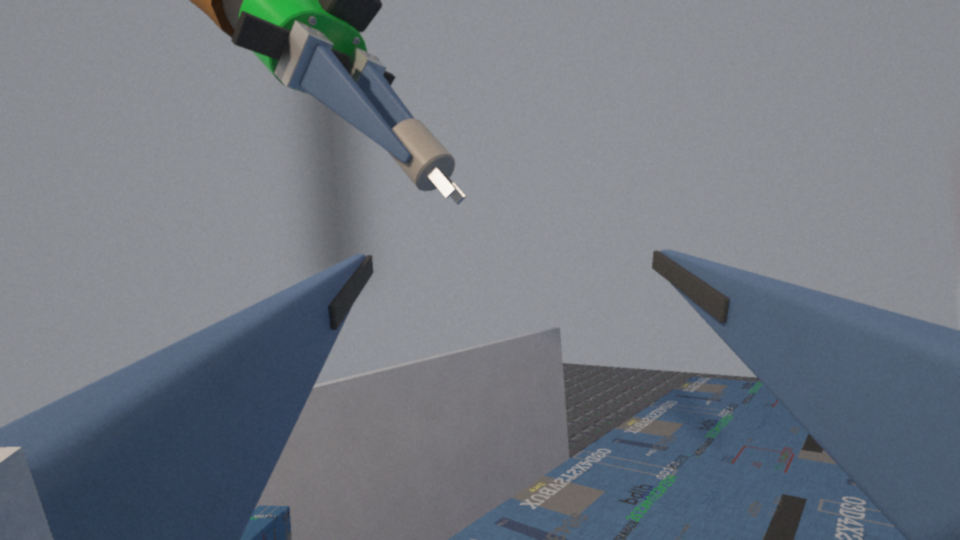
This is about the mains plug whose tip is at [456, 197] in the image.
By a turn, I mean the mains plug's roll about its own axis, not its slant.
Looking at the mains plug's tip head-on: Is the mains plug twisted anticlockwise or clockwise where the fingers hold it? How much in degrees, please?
Clockwise, 15 degrees

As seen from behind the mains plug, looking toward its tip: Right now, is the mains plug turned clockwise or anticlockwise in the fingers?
Anticlockwise
